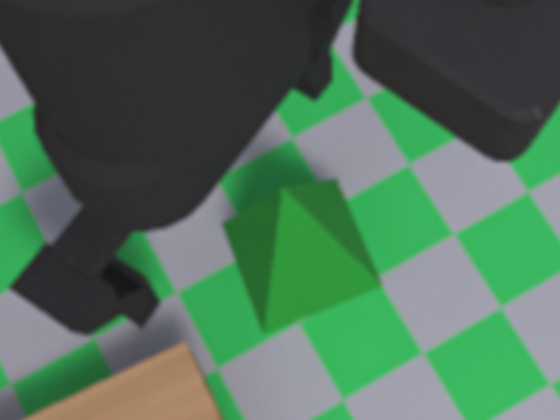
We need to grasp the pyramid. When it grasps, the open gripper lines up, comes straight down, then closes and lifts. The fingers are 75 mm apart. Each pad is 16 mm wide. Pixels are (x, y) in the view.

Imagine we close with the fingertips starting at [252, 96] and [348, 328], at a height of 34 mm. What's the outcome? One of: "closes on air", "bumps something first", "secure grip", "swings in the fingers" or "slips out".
secure grip
